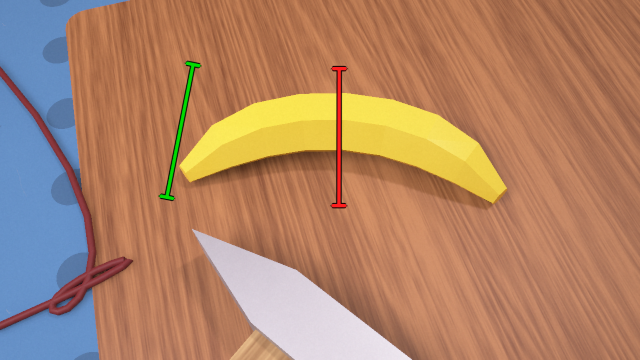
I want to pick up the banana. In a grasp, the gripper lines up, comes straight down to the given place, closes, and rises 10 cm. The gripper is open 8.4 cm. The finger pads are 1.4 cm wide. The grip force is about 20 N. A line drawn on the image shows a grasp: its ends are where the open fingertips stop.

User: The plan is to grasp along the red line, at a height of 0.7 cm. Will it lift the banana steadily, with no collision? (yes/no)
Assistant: yes
